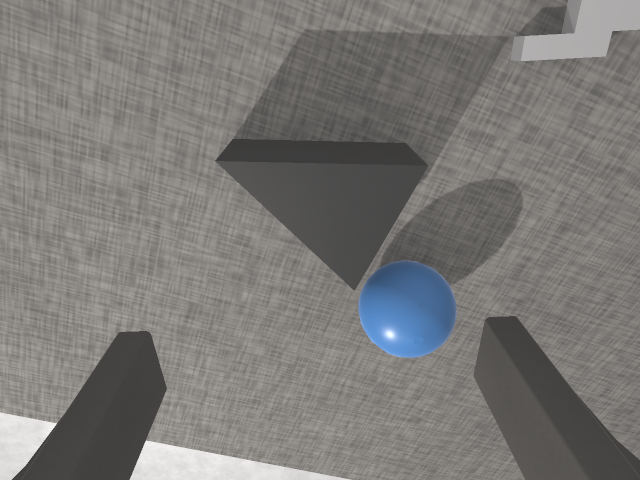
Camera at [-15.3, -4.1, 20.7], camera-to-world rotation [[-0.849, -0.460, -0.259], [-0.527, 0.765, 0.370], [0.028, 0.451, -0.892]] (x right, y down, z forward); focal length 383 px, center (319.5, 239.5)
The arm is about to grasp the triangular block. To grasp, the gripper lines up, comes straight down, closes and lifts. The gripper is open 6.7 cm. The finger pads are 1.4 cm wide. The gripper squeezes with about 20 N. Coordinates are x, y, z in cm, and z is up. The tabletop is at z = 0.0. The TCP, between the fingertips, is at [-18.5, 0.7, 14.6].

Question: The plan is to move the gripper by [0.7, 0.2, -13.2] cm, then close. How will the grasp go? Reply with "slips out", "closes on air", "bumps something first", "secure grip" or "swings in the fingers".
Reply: bumps something first

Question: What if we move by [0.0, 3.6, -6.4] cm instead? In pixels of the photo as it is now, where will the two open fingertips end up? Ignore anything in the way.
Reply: [182, 300] and [352, 293]
